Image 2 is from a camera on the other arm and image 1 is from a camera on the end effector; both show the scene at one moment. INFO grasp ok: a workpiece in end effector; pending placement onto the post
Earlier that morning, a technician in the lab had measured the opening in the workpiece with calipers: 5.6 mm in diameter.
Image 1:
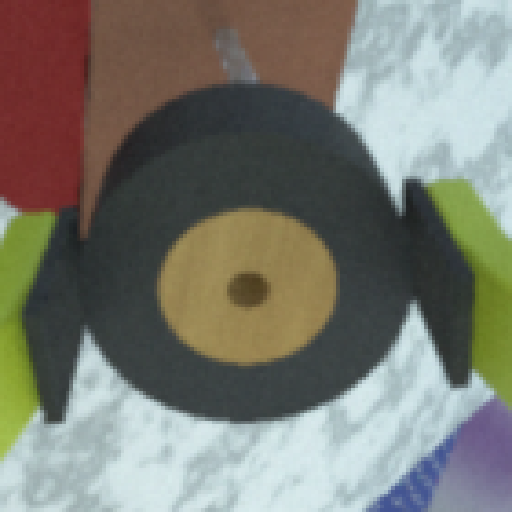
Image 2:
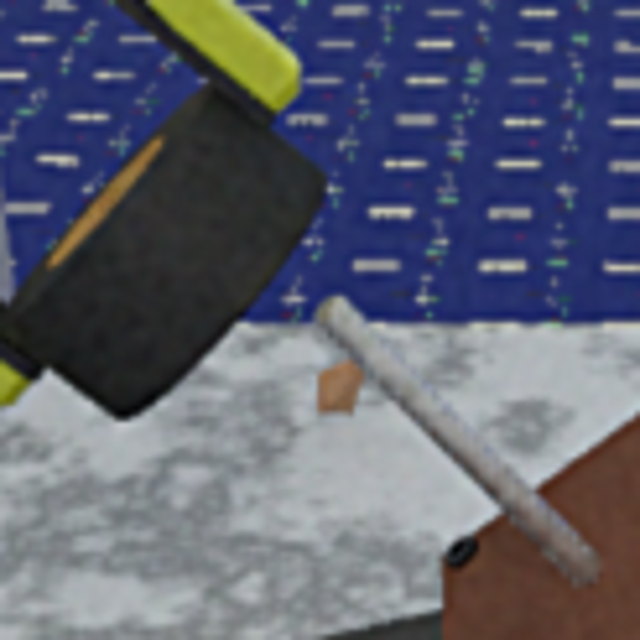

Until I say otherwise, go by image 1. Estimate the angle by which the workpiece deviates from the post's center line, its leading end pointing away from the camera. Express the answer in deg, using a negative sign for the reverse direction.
9
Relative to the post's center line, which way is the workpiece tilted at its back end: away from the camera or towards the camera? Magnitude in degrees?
9° towards
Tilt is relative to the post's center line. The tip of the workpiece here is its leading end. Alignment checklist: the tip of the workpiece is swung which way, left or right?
right
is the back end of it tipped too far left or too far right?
left
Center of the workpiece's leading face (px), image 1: (242, 218)
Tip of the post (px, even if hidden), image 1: (282, 171)
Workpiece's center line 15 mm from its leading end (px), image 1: (246, 267)
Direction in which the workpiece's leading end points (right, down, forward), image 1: [-0.05, -0.41, 0.91]
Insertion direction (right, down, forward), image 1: [-0.19, -0.51, 0.84]
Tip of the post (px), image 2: (325, 306)
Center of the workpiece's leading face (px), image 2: (225, 296)
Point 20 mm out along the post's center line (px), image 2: (230, 210)
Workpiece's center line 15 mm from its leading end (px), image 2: (140, 229)
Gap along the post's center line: 11.1 mm
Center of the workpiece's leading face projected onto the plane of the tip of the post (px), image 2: (279, 349)
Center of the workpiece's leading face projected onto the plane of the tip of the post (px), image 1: (231, 182)
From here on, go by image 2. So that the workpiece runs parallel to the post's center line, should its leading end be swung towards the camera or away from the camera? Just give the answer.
Away
